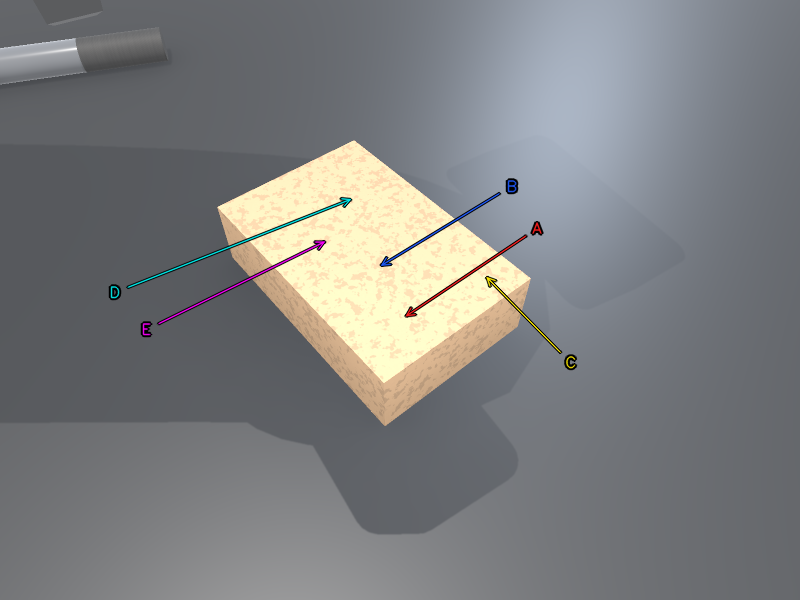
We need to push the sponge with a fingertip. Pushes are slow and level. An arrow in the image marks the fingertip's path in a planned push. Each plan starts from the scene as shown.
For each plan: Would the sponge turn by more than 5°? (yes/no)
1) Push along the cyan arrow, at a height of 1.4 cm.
yes
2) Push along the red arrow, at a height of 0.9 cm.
yes
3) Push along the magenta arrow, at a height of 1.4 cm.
yes
